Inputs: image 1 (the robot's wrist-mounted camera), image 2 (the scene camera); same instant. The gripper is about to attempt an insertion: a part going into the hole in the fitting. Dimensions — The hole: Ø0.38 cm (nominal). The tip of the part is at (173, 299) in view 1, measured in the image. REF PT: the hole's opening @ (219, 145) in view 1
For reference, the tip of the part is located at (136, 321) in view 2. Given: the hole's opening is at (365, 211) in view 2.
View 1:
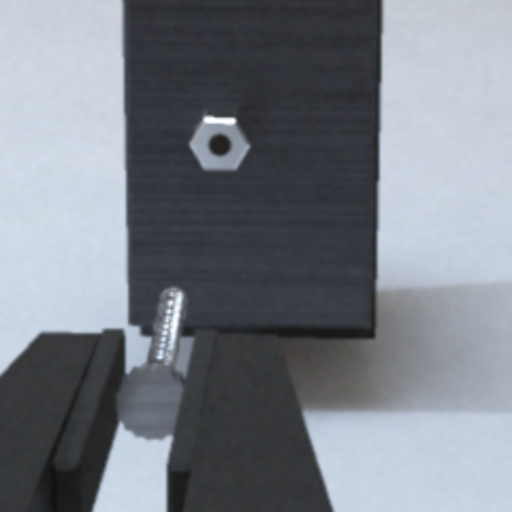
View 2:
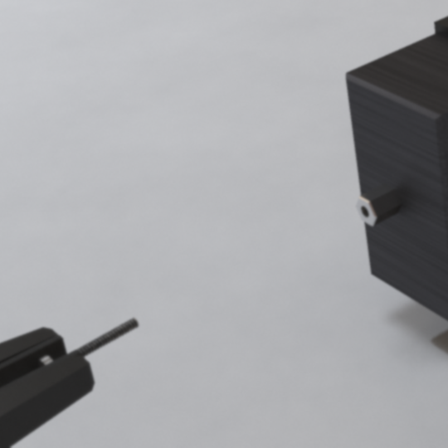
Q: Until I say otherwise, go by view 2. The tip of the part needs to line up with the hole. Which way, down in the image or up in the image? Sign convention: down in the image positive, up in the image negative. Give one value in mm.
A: 2

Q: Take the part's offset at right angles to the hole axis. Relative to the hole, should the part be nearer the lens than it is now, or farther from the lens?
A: Farther

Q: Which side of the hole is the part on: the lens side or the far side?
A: the lens side

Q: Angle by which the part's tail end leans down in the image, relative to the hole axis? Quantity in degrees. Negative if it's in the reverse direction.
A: 2

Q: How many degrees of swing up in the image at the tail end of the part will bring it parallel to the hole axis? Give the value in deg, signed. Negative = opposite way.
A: 2
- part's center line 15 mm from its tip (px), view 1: (162, 356)
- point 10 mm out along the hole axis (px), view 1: (215, 161)
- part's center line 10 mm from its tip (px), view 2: (102, 340)
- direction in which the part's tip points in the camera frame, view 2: [0.74, -0.40, 0.54]
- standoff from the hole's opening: 75 mm
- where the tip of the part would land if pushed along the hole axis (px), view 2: (363, 205)
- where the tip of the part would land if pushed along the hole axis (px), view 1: (218, 132)
